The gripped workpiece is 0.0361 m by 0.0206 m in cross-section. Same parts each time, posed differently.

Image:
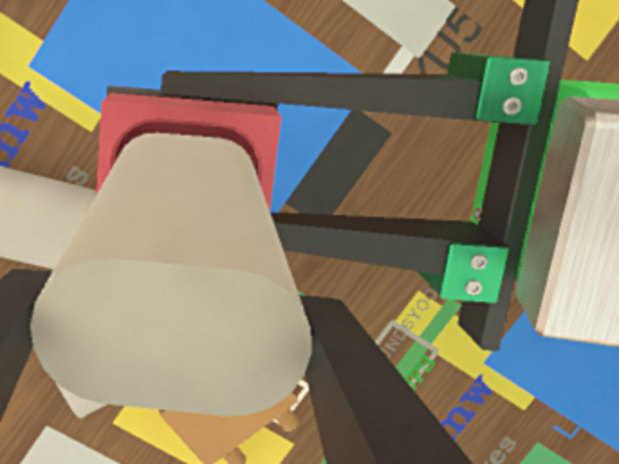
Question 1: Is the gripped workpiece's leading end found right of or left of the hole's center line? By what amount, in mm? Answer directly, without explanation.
0 mm
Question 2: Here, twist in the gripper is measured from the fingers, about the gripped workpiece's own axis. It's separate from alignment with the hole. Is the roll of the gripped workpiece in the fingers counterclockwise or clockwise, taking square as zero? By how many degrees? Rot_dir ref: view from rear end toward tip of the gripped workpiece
0.0°
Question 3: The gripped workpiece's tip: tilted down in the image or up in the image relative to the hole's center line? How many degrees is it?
0.0°
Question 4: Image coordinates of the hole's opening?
[185, 168]

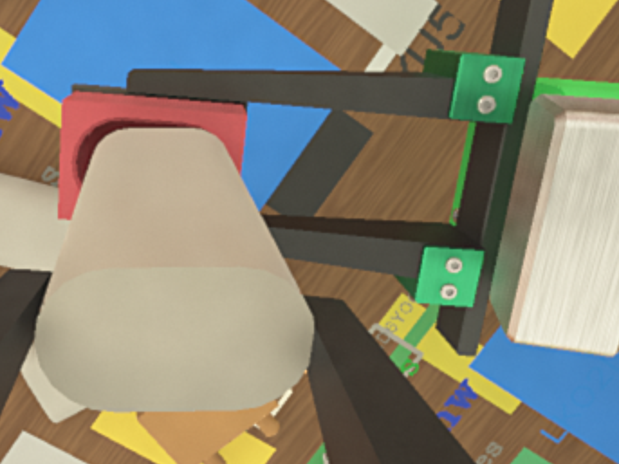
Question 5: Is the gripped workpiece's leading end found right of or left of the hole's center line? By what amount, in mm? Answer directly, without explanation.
right, 3 mm
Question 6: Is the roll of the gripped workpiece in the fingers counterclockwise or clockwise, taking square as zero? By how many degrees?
counterclockwise, 4.4°
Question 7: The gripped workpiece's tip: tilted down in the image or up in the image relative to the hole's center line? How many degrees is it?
up, 1.4°
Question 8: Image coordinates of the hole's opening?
[149, 168]

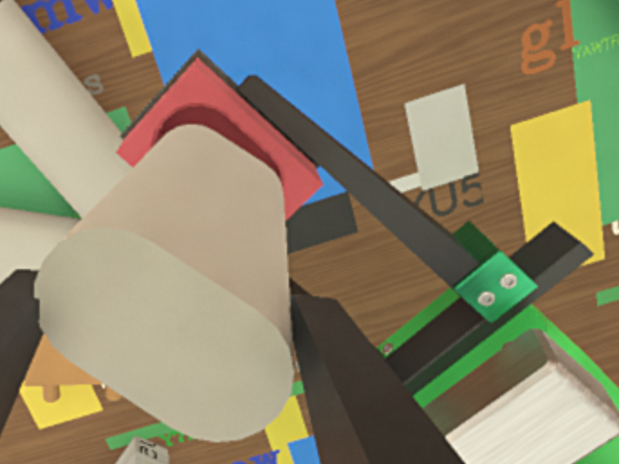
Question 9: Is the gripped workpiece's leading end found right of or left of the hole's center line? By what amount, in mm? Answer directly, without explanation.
0 mm
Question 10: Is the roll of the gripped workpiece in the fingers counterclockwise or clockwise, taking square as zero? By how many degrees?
clockwise, 27.3°
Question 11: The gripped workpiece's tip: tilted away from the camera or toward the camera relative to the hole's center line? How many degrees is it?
away, 3.5°
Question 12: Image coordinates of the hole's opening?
[218, 168]

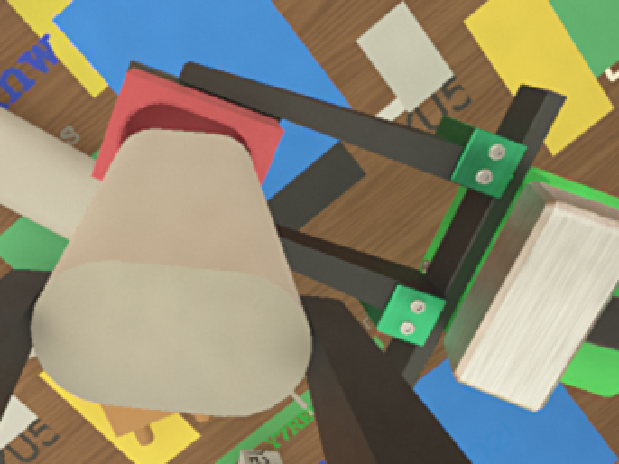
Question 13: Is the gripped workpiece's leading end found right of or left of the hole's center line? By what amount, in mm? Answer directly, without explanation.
0 mm
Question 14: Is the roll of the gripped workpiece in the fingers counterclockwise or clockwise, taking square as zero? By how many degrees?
0.0°
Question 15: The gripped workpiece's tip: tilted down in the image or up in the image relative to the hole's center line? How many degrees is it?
up, 0.7°
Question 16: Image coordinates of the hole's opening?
[185, 154]

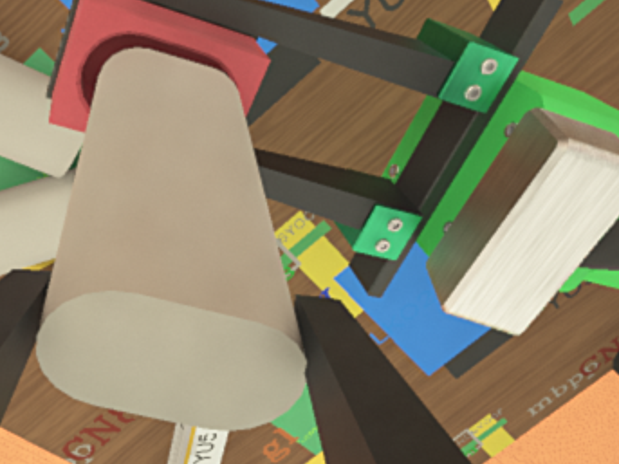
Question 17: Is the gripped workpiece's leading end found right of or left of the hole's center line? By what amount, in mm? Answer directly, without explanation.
right, 2 mm
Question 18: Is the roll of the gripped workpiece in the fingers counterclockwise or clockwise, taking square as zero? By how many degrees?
clockwise, 13.8°
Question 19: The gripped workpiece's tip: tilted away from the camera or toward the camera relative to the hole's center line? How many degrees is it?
toward, 0.3°
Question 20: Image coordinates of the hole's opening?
[158, 91]
